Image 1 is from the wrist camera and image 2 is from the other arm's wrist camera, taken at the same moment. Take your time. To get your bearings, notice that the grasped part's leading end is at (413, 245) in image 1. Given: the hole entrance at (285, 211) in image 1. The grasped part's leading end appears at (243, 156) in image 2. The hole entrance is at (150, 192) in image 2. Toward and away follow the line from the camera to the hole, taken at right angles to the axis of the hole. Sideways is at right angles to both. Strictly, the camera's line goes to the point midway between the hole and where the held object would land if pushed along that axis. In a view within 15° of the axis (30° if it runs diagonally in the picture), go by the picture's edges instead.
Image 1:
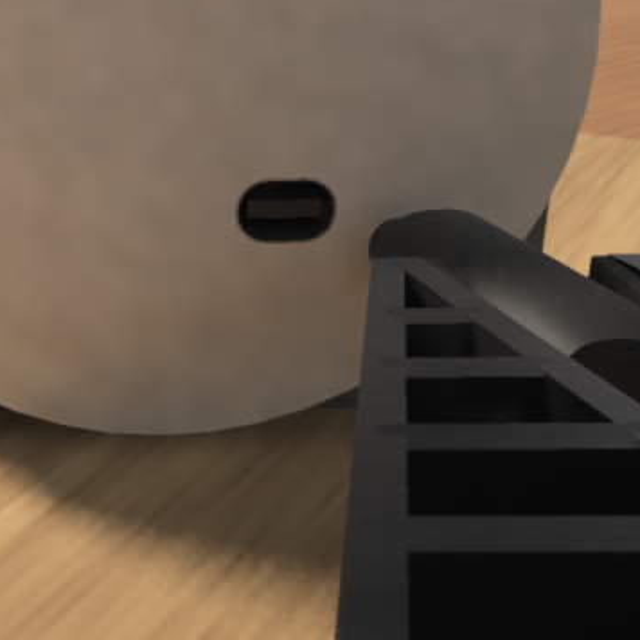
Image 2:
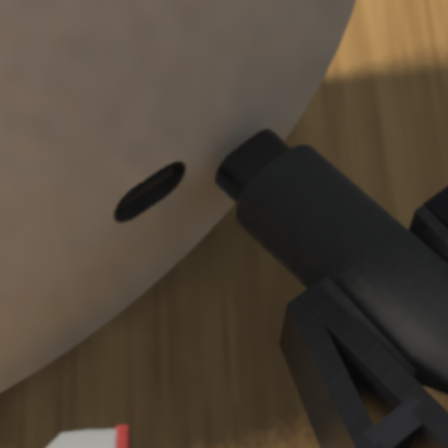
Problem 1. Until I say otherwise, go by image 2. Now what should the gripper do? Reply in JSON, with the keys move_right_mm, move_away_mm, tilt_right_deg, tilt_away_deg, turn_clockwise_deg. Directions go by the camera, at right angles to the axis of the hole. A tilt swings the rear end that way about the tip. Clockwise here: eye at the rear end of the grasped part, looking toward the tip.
{"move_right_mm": -13.1, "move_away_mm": -9.9, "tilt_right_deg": -4, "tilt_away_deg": 2, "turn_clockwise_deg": 0}

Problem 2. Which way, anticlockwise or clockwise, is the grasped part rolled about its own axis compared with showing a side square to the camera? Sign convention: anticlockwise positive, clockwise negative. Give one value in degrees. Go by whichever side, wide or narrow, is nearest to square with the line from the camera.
-25
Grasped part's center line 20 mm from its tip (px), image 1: (485, 296)
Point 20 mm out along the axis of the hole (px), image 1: (328, 267)
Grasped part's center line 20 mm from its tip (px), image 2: (341, 245)
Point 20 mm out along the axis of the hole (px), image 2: (242, 295)
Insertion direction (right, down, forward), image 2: [-0.62, -0.69, 0.37]
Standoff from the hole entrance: 1.5 mm
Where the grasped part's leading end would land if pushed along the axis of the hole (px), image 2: (236, 149)
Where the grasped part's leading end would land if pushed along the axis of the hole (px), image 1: (409, 241)

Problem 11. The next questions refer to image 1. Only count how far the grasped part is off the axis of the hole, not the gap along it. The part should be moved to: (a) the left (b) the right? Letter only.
a
